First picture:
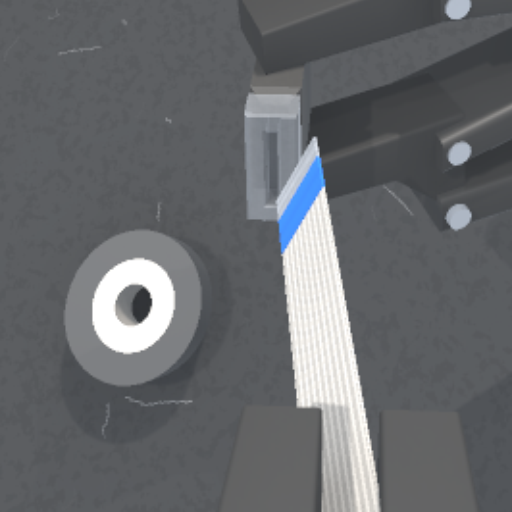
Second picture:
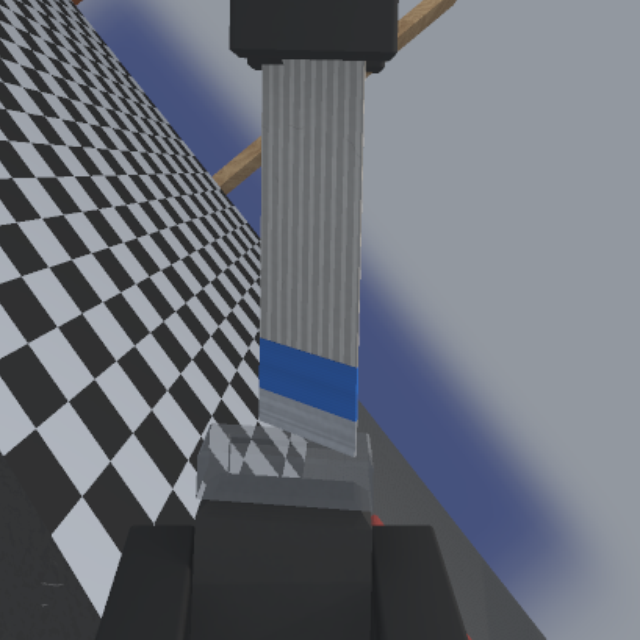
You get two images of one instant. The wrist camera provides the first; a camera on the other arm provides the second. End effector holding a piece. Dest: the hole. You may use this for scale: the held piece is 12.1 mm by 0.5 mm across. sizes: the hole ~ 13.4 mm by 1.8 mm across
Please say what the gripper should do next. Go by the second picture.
Tilt the piece's tail end 10° farther from the camera, pivoting on its tip. Turn it 27° counterclockwise, as seen from its tail end. Move the piece 2.1 mm left and 3.9 mm farther from the camera. Then slide it straight in.
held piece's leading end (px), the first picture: [296, 169]
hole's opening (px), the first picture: [271, 170]
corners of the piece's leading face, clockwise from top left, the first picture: [313, 137], [316, 138], [279, 201], [276, 200]
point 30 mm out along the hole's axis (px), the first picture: [242, 352]
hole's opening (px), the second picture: [287, 441]
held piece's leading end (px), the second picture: [305, 437]
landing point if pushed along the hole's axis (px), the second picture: [305, 459]
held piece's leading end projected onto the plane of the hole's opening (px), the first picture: [297, 158]

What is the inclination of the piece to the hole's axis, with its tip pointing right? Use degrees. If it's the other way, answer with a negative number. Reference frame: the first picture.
-10

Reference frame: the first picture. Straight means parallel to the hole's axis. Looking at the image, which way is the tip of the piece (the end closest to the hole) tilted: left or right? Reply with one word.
left

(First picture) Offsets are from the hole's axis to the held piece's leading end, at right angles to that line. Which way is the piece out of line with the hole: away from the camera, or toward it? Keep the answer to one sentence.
It is out of line toward the camera.

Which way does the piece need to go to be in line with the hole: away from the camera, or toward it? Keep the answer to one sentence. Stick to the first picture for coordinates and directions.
It needs to go away from the camera.
